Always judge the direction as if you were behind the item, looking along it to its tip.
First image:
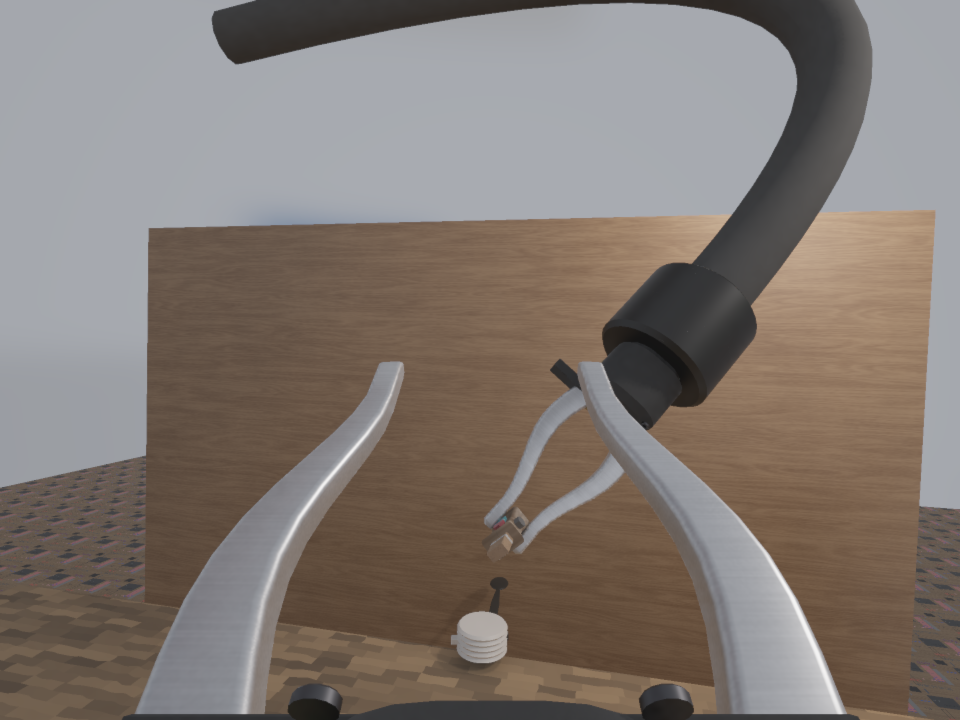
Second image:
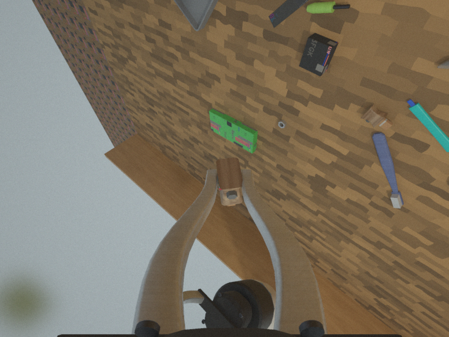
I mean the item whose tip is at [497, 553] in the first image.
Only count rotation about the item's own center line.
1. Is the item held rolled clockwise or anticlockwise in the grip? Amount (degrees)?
8° anticlockwise
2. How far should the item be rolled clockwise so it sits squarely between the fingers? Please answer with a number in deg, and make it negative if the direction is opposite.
8
